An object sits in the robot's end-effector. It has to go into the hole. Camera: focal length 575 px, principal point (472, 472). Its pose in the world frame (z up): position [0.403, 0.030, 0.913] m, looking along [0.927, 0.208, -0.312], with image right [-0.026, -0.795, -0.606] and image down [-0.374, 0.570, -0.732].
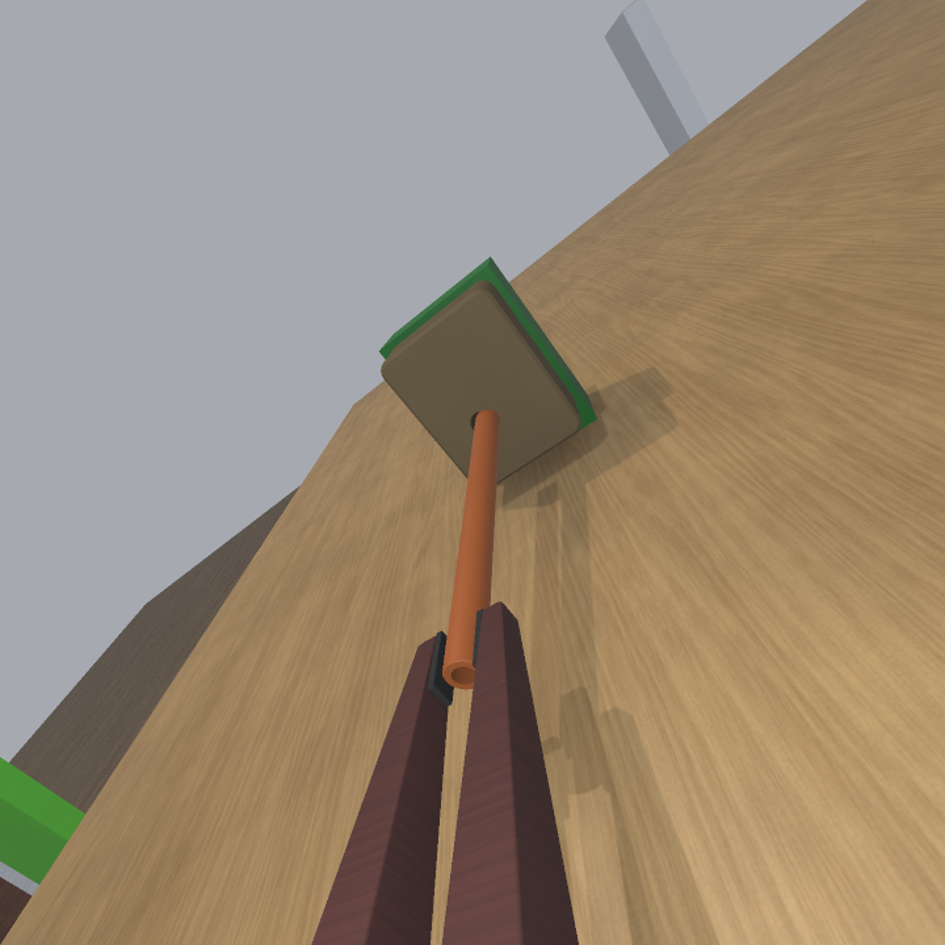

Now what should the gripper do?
Tilt the object's tail end 6° closer to the camera, pivoting on its tip. Shift the object 2.2 mm left and 4.6 mm farther from the camera. Then slide it straight in.
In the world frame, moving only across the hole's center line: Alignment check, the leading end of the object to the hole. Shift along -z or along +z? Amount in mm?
1.8 mm -z
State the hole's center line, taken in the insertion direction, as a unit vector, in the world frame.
[0.99, -0.11, 0.00]
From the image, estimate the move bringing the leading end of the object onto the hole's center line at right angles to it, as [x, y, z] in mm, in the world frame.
[0.5, 4.7, -1.8]
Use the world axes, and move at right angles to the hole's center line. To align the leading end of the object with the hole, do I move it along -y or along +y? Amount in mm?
4.7 mm +y
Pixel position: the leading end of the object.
(487, 420)
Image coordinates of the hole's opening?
(482, 422)
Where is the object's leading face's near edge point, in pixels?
(489, 409)
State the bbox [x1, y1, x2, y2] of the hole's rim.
[470, 411, 494, 433]
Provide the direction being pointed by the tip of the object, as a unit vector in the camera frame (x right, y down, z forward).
[0.06, -0.53, 0.85]
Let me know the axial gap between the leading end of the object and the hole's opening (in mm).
8.7
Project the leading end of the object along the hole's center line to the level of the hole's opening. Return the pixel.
(488, 413)
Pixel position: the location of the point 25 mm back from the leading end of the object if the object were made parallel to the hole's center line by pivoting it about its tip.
(485, 443)
